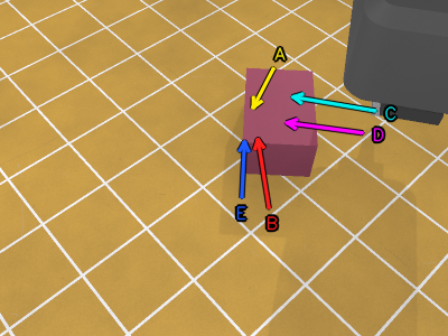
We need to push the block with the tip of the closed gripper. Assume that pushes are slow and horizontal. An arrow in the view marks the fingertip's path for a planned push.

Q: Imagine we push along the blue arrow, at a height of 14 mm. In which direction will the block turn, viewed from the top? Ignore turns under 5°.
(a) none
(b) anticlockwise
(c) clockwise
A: c

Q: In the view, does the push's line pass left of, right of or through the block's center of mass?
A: Left of it

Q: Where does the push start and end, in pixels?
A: From (241, 197) to (244, 142)
